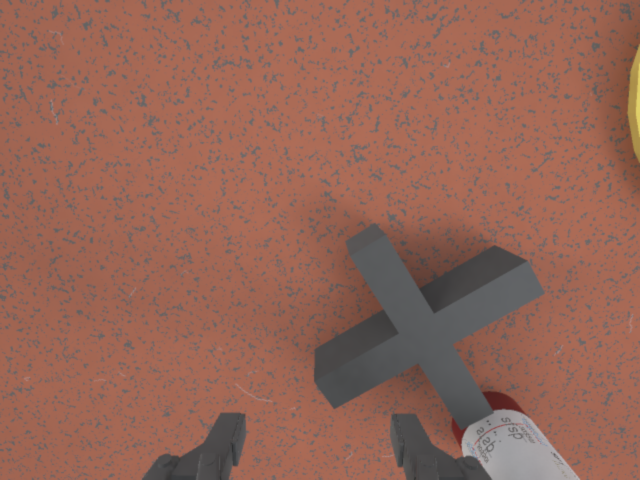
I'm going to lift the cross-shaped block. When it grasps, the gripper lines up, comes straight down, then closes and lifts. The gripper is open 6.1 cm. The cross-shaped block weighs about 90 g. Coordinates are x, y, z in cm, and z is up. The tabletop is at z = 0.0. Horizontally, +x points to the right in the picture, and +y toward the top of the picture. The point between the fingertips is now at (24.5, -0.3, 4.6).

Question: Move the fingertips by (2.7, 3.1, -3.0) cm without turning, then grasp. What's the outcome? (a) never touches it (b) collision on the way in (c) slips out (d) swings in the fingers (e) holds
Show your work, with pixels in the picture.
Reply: Open fingertips: (311, 324) and (436, 325)
Their height above the table: 1.6 cm
Way in: a finger hits the cross-shaped block at (445, 348).
Answer: b
